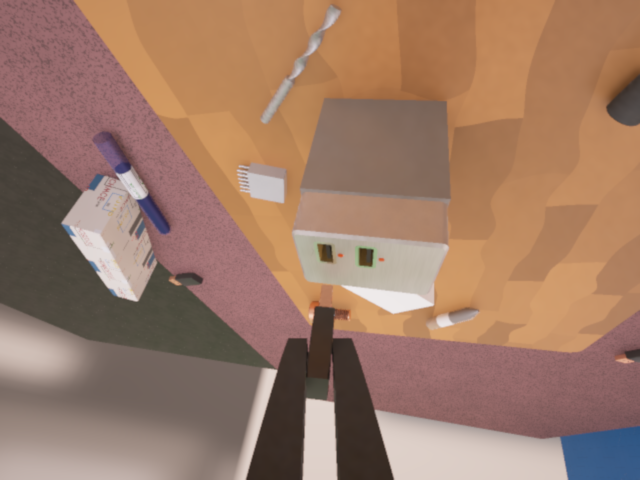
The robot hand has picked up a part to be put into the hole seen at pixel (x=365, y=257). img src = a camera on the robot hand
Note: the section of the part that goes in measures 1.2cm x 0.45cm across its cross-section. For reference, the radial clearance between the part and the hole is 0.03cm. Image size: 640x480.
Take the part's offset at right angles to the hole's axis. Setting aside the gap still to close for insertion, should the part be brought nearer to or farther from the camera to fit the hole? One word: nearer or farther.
nearer

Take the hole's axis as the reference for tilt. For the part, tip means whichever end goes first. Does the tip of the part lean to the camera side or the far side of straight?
It leans to the far side, by 17°.

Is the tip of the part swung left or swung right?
It's swung left.

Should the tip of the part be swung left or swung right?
It should be swung right.

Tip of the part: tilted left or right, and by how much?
Left by 4°

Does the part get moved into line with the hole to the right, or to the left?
right

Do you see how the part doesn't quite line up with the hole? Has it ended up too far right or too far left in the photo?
It's ended up too far left.
